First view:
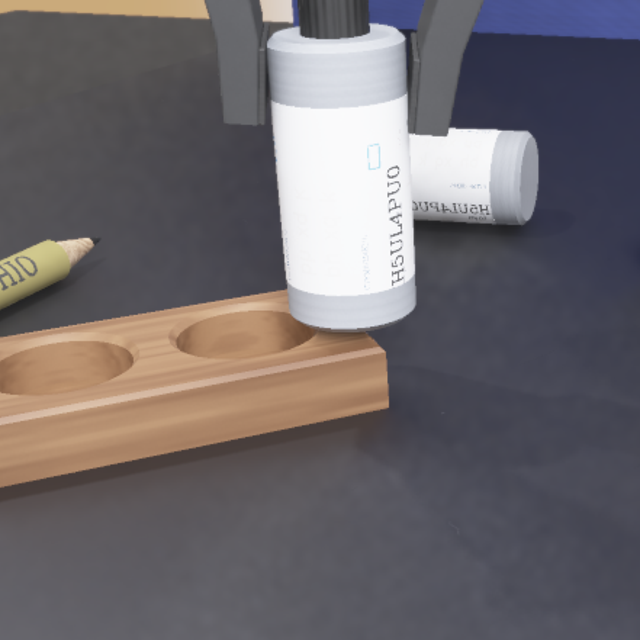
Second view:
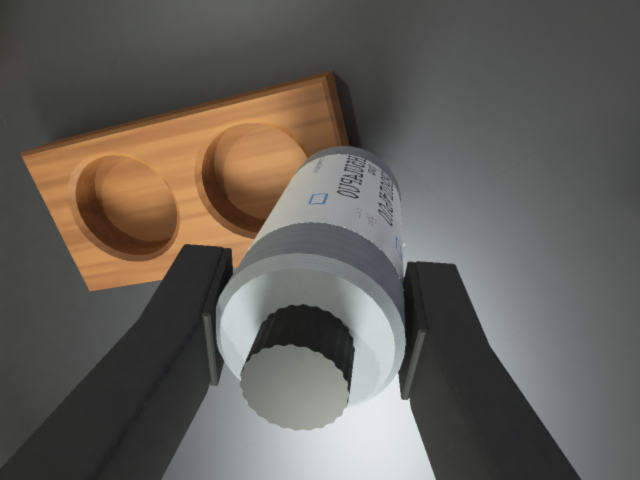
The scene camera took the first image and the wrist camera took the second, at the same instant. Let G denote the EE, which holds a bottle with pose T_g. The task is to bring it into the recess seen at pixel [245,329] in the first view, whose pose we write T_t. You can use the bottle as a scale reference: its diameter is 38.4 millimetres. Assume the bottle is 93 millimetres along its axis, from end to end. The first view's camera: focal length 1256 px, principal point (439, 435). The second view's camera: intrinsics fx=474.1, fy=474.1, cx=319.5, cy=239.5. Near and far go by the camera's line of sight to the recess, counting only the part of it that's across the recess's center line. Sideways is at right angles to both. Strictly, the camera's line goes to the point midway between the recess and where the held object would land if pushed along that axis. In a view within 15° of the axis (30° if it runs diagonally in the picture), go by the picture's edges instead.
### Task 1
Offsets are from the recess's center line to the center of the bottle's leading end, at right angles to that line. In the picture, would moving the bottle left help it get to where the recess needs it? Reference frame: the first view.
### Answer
Yes
